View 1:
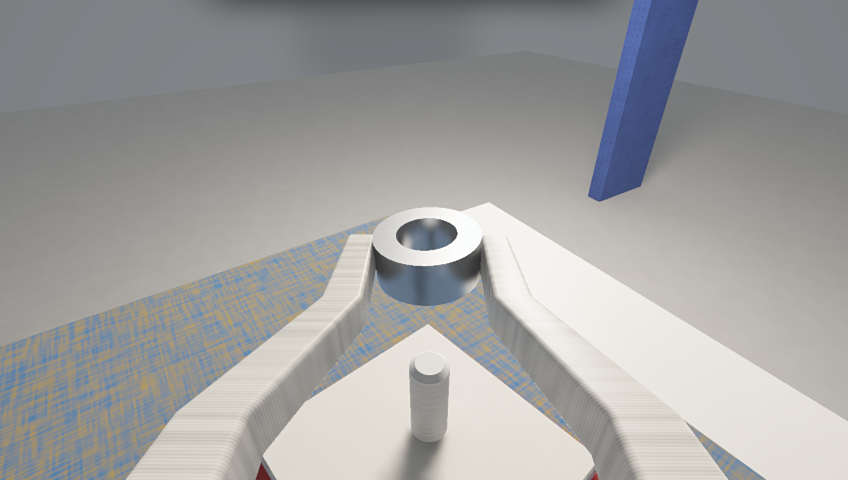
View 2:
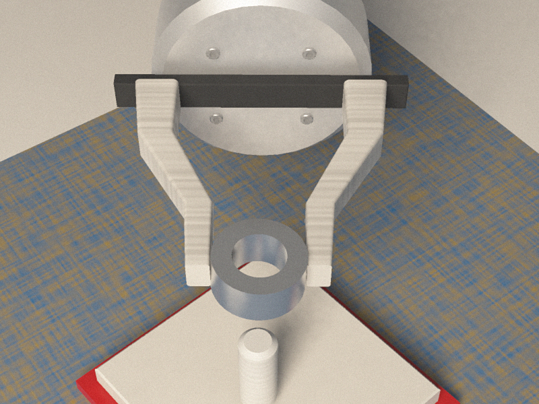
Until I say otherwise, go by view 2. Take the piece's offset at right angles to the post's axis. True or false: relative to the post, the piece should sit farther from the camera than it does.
True
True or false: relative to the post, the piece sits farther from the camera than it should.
False
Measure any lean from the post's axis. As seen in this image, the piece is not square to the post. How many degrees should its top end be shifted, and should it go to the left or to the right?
3 degrees, to the left
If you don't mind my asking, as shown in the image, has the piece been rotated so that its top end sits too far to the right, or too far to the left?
Its top end sits 3° too far to the right.
